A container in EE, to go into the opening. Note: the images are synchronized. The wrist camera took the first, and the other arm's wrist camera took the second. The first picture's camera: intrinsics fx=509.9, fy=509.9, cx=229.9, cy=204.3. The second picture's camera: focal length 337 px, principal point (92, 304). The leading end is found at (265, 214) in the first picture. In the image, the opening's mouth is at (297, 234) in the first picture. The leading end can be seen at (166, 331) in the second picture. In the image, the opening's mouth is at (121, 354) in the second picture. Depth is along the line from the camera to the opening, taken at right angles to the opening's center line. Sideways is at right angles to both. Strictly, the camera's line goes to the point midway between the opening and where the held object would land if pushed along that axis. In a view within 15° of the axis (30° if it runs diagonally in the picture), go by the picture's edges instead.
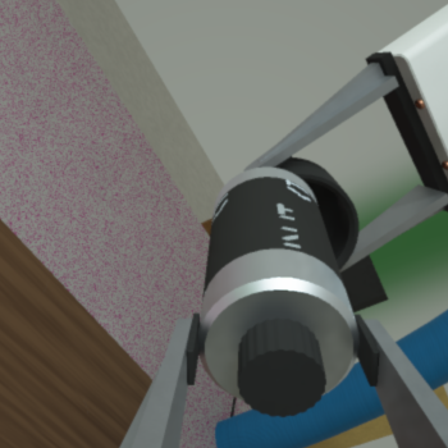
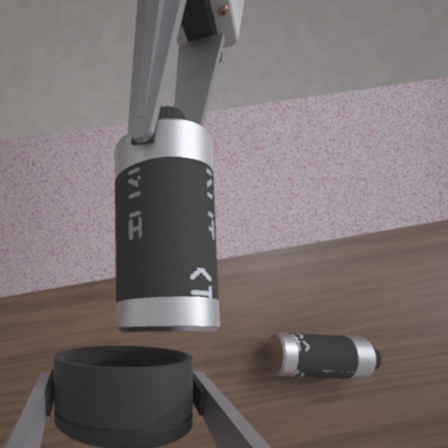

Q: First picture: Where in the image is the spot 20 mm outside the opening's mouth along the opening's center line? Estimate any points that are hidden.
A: (306, 254)
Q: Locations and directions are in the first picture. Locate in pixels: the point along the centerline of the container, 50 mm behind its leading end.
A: (271, 279)
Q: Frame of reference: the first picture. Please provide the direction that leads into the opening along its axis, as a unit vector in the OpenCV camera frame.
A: [-0.08, -0.36, 0.93]
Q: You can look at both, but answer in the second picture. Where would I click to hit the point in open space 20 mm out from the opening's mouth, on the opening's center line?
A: (121, 306)
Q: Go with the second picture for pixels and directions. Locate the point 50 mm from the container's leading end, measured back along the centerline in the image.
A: (163, 220)
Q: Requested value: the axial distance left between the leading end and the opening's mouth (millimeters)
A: 9 mm
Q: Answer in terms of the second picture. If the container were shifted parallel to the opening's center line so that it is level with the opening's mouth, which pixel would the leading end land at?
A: (166, 352)
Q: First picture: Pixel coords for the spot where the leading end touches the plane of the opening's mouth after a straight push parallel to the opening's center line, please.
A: (262, 206)
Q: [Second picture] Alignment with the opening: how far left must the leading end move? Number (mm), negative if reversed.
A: 19
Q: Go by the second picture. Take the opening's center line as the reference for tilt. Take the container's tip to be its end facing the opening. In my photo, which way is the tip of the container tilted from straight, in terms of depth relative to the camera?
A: Toward the camera
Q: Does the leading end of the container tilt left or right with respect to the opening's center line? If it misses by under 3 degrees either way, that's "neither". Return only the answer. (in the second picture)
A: neither
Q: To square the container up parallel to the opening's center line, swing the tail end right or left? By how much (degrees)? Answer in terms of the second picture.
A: right, 1 degree
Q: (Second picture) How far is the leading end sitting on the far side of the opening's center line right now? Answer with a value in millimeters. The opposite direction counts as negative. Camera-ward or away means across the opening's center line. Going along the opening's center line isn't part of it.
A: 10
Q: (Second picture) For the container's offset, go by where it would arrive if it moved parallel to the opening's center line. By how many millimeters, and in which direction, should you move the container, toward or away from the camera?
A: 10 mm toward the camera
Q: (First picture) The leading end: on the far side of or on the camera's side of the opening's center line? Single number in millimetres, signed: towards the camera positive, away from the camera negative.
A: 19
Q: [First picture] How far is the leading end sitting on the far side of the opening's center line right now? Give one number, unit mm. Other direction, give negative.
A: -19
